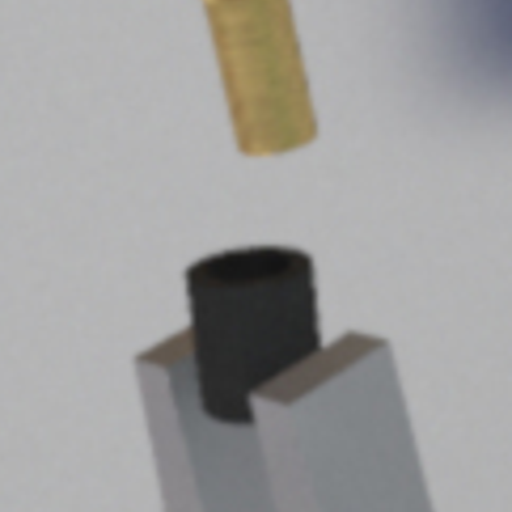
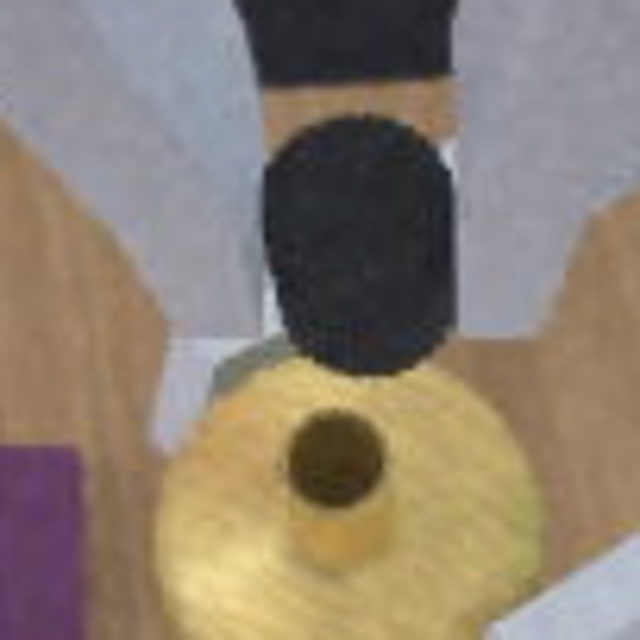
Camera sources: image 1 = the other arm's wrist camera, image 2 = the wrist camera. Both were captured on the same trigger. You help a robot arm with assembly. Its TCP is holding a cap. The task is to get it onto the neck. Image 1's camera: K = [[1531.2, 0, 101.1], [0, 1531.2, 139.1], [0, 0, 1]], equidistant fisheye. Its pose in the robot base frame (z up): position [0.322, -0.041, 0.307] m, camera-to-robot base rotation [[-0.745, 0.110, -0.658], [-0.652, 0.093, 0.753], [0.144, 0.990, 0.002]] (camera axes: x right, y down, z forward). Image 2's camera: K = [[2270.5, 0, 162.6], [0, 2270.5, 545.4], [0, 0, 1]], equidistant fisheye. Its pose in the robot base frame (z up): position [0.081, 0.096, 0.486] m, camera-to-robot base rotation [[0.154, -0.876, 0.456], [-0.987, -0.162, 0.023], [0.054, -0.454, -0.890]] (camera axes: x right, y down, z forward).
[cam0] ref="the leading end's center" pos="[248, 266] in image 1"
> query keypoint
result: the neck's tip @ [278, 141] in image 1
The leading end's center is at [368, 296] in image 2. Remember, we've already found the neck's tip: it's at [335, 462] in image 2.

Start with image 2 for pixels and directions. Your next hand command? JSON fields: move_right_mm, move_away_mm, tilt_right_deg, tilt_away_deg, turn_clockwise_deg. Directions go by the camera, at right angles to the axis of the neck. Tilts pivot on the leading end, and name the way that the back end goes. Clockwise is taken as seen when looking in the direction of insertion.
{"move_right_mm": -4.9, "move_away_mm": -11.0, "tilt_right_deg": 0, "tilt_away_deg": -7, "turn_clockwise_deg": 0}
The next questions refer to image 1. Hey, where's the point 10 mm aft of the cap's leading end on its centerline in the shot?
[257, 343]
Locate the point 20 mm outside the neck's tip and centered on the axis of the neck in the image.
[310, 287]
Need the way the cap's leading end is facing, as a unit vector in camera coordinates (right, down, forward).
[-0.13, -0.97, -0.22]
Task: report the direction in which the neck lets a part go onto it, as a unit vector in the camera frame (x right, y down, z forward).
[-0.24, -0.93, -0.27]
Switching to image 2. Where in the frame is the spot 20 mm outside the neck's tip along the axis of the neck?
[322, 396]
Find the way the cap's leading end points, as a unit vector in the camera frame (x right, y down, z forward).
[0.14, 0.35, 0.93]
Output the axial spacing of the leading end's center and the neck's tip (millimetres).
11.3 mm
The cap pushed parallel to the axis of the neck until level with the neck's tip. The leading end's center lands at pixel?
[373, 339]
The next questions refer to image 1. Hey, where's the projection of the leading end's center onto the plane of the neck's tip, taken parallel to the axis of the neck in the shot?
[228, 179]
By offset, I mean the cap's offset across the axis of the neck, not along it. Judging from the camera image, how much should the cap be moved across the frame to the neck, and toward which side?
6.8 mm toward the right
